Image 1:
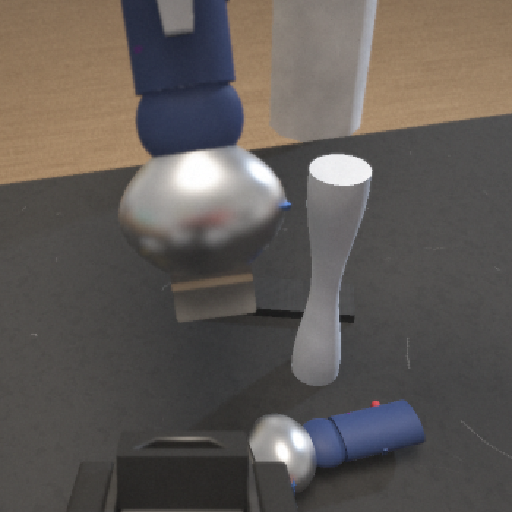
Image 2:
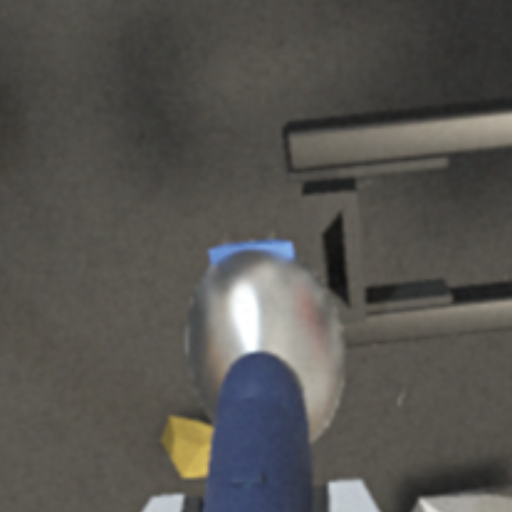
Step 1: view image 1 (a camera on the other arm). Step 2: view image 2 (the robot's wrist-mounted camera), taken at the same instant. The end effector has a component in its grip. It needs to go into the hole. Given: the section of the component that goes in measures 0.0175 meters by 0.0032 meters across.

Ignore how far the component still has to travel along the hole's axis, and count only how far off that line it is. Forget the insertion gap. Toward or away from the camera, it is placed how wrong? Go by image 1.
Too far away from the camera
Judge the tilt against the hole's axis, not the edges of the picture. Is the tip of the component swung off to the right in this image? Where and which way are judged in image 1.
Yes.
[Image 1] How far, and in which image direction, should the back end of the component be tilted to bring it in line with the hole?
8° to the right
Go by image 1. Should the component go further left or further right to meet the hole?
left
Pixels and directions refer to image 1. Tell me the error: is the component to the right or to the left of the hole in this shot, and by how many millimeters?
To the right, 7.2 millimeters
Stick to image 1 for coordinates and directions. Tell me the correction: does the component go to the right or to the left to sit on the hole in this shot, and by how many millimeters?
To the left, 7.2 millimeters
